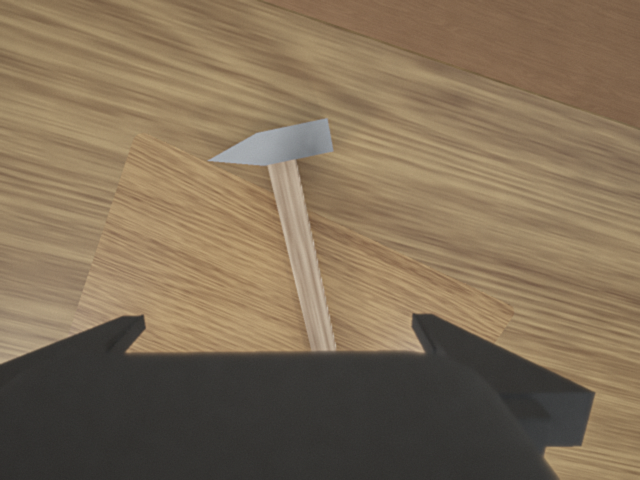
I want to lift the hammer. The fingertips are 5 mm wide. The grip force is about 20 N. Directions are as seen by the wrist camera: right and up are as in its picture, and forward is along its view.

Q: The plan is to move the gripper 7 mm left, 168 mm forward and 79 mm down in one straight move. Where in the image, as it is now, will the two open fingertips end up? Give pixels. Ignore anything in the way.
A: (241, 373) and (347, 372)

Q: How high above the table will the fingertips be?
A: 34 mm

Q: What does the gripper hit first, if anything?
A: Nothing

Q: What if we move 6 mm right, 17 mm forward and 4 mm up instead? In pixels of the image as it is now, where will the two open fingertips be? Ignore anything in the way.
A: (185, 298) and (416, 297)

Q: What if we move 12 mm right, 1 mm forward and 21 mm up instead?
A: (186, 253) and (449, 253)

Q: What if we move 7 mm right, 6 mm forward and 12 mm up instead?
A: (175, 280) and (427, 279)

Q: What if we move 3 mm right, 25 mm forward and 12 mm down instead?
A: (185, 336) and (402, 335)
